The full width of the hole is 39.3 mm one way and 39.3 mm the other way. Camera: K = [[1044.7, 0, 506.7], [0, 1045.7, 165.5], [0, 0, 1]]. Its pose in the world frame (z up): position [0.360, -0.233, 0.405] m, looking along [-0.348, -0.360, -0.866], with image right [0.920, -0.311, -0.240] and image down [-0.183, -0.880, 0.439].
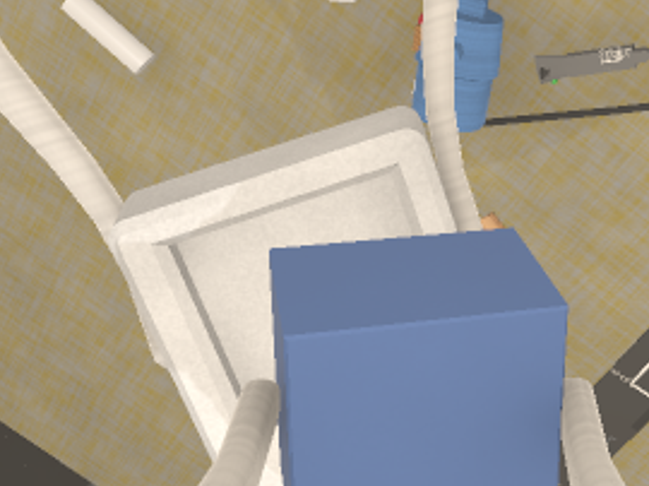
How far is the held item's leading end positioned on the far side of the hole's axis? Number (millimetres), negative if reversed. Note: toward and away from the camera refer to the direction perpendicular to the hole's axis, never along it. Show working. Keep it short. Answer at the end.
Leading end at [395, 344], hole at [319, 312]
Gap along the axis ≈ 32.3 mm
Pushed straight in, it lands at [384, 254]
Its miss has a component of 54.4 px to the near side
Scale that way ≈ 5.24 px/mm
Offset = 54.4 / 5.24 = 10.4 mm
Final answer: -10.4
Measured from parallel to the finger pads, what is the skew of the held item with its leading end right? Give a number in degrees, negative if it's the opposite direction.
-13
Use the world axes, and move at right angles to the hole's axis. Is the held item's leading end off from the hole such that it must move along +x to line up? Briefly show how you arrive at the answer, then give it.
Move right ≈ -11.7 mm, along [0.86, -0.33, -0.39]
Move to the far side ≈ 10.4 mm, along [-0.30, -0.95, 0.13]
x: -11.7 × 0.86 + 10.4 × -0.3 = -13.2 mm
Final answer: no
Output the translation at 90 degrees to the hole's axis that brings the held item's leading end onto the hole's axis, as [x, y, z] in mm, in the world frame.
[-13.1, -6.0, 5.9]
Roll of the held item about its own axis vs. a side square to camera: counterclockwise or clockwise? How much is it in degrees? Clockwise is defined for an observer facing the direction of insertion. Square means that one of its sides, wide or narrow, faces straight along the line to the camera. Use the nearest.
17° clockwise
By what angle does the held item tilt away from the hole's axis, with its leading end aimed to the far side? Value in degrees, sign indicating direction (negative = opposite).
-1
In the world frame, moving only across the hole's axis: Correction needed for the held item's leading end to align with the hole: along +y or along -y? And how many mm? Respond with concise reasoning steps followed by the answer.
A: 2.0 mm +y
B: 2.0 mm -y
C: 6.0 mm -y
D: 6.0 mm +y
Move right ≈ -11.7 mm, along [0.86, -0.33, -0.39]
Move to the far side ≈ 10.4 mm, along [-0.30, -0.95, 0.13]
y: -11.7 × -0.33 + 10.4 × -0.95 = -6.0 mm
Final answer: C
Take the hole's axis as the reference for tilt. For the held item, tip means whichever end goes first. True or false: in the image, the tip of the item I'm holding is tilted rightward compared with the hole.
False
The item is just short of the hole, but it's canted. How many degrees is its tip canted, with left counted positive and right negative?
+7°
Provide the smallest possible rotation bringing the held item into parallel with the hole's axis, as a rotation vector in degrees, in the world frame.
[-3, -6, 1]
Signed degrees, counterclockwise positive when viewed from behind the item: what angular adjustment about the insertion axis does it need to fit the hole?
+18
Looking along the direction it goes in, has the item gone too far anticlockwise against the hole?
No
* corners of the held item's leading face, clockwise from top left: [271, 249], [509, 229], [503, 427], [282, 458]
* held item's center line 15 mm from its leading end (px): [415, 401]
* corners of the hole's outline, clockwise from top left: [166, 250], [391, 176], [459, 368], [251, 439]
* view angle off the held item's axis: 31°
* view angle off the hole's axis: 27°
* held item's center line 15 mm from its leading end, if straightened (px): [401, 400]
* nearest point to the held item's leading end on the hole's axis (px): [316, 413]
